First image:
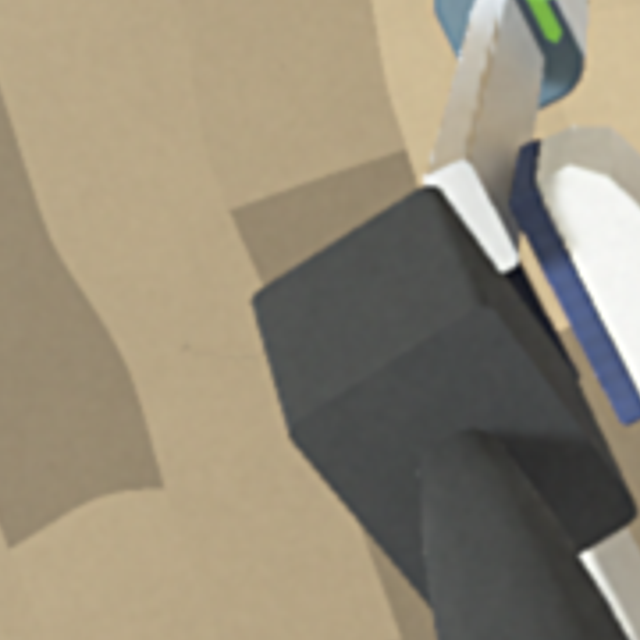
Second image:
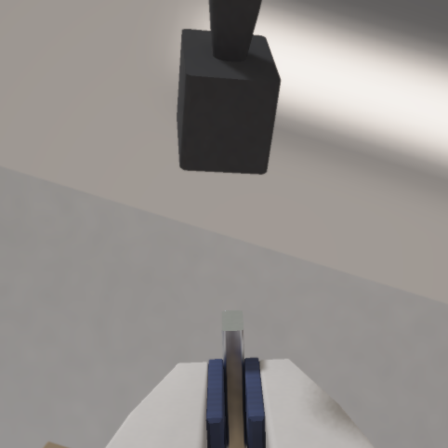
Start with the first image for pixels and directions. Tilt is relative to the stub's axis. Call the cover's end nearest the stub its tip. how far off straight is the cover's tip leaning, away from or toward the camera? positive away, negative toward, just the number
-10.0°
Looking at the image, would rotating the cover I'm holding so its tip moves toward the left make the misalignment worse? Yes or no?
Yes
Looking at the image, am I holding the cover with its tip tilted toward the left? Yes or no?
Yes
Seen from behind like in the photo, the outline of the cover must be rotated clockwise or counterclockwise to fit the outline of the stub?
clockwise
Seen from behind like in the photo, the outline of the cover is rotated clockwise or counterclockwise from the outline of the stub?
counterclockwise
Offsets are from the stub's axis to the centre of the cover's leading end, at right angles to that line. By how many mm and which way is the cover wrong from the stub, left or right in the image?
1.6 mm left
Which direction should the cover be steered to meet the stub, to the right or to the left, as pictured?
It should be steered to the right.
